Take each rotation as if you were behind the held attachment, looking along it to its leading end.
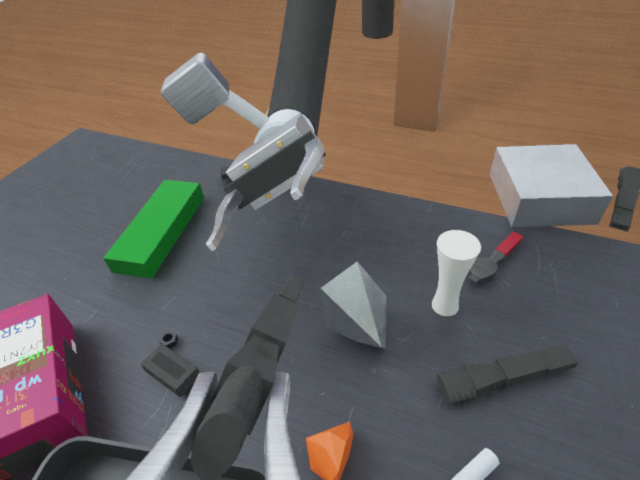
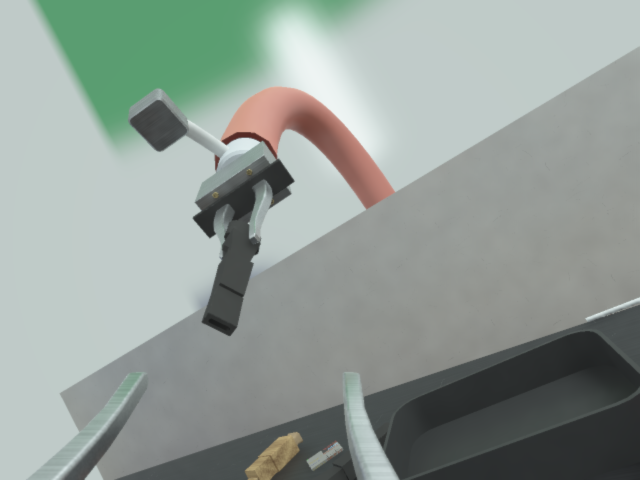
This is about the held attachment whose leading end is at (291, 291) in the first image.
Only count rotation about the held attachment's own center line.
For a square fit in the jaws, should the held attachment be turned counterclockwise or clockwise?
Counterclockwise
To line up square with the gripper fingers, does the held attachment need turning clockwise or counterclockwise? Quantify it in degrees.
23° counterclockwise
